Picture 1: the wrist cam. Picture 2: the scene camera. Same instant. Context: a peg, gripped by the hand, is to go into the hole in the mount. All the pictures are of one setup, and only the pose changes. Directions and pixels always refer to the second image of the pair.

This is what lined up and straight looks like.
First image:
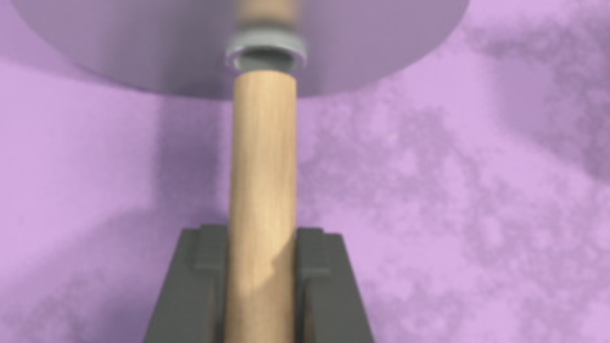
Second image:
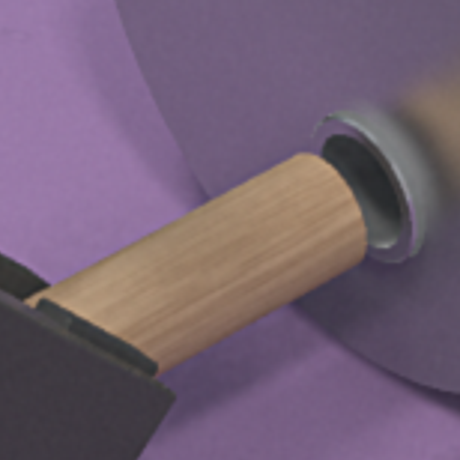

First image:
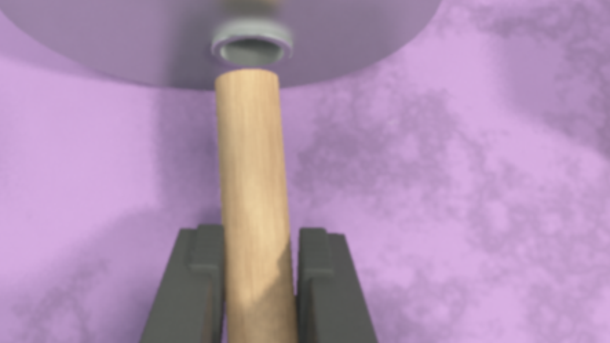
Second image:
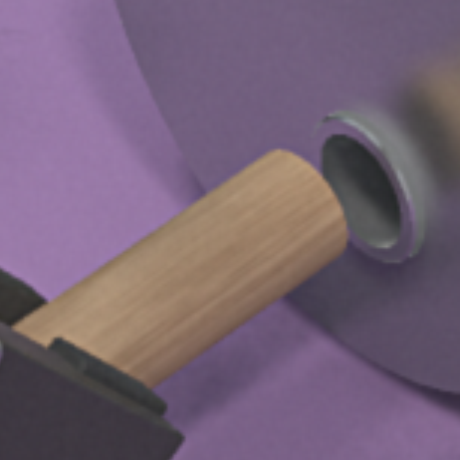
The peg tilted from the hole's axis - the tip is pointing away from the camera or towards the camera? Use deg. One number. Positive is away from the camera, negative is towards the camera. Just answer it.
2
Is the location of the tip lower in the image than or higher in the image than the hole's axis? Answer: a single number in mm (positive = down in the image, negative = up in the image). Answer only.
-2
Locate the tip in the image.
(303,204)
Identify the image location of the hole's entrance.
(360,191)
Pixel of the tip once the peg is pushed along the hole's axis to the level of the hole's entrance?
(354,176)
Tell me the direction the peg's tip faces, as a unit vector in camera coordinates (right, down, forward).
[0.73, -0.45, 0.52]

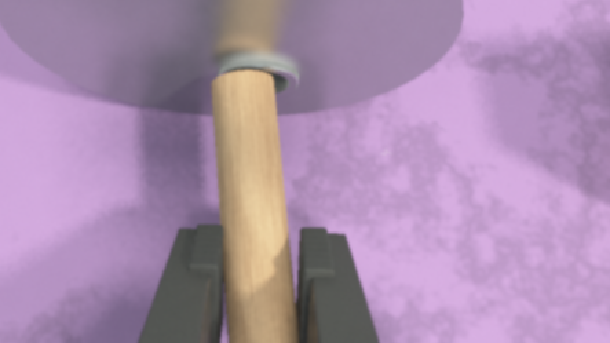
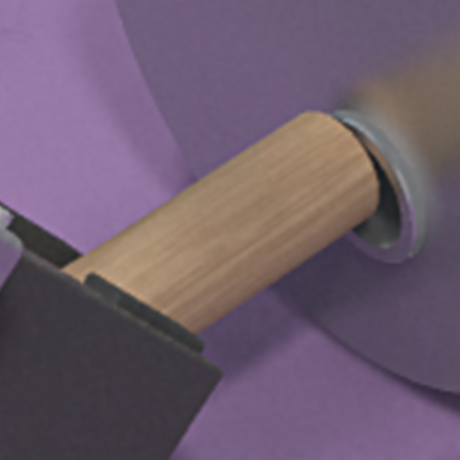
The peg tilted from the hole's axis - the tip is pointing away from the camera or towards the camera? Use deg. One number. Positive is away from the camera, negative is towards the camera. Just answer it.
4
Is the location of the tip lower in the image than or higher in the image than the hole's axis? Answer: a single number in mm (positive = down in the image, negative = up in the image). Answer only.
-4
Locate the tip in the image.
(333,166)
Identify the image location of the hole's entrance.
(360,191)
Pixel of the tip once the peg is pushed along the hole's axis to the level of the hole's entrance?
(339,163)
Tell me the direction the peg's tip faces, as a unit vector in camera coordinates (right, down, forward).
[0.72, -0.42, 0.56]

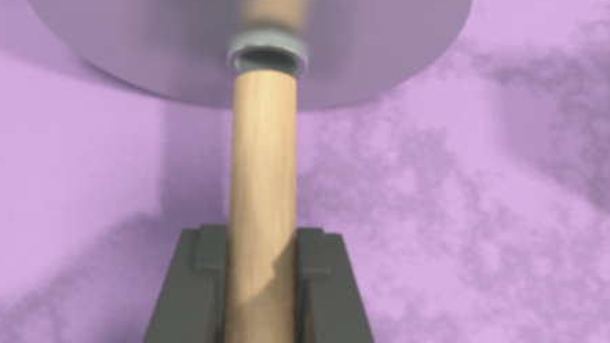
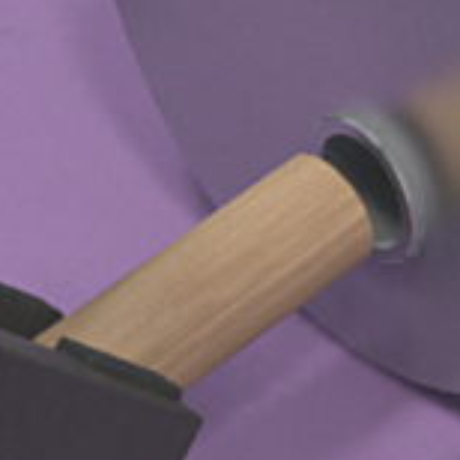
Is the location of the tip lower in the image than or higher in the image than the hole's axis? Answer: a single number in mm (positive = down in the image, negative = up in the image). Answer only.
0
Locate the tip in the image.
(329,208)
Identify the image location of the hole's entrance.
(360,191)
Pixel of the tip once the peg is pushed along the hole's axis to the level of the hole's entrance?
(360,191)
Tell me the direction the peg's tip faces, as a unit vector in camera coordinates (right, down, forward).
[0.74, -0.47, 0.49]
